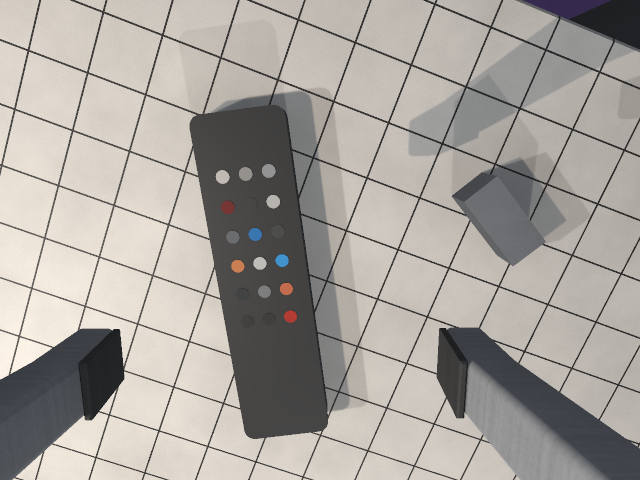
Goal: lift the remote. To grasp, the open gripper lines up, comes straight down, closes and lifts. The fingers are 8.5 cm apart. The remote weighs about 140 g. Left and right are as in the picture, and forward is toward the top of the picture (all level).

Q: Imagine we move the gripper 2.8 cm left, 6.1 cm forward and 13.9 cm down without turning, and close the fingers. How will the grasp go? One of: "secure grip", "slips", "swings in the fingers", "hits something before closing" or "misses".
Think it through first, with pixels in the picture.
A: Open fingertips: (162, 127) and (325, 127)
Their height above the table: 1.1 cm
Way in: clear.
The fingers overlap it by 0.8 cm from their tips.
Width at the pads: 4.9 cm
Once gripped, the pads press on it head-on.
Weight: about 140 g
Center of mass: (265, 279), 8.4 cm horizontally from the middle of where it's gripped
The pads can hold that.
Answer: secure grip

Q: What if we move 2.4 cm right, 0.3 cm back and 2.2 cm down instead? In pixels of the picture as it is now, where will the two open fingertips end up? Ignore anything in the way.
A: (228, 332) and (496, 331)

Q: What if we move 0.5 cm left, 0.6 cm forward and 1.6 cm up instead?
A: (73, 359) and (433, 358)
